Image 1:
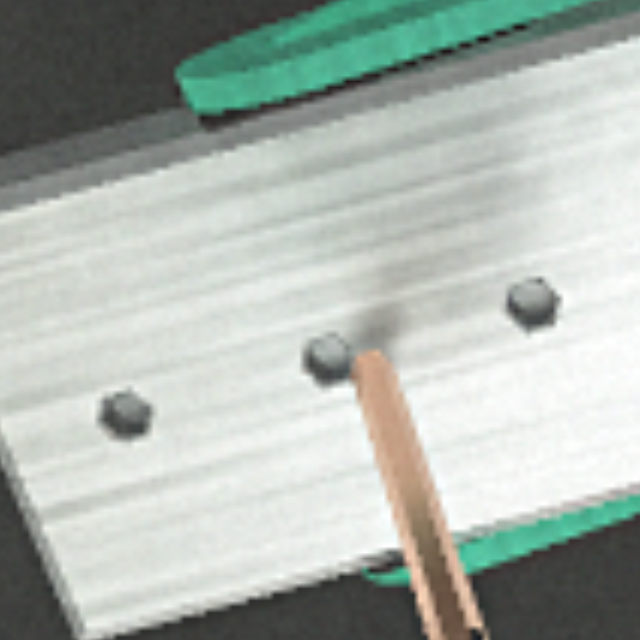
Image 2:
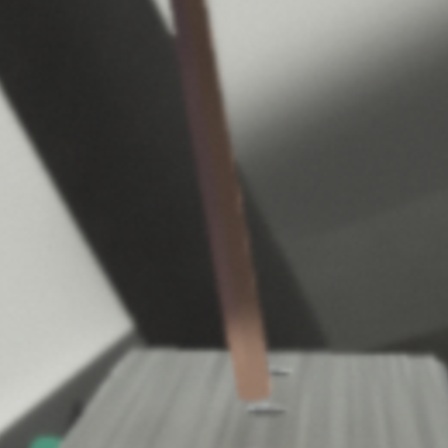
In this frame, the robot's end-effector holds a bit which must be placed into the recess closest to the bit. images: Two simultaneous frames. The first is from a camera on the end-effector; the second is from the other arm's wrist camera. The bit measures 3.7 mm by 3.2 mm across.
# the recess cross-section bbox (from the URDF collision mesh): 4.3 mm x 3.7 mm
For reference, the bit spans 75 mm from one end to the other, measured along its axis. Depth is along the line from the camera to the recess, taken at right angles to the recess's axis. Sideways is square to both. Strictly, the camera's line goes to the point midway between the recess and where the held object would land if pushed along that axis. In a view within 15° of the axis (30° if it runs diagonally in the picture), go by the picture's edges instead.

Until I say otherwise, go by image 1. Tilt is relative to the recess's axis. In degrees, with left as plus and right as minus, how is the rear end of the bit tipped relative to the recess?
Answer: -13°
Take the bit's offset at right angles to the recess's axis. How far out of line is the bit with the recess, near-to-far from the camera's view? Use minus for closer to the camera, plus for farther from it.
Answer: -1.5 mm
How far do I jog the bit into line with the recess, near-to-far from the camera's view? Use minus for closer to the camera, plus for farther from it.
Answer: +1.5 mm
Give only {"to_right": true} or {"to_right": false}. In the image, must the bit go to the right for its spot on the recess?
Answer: {"to_right": false}
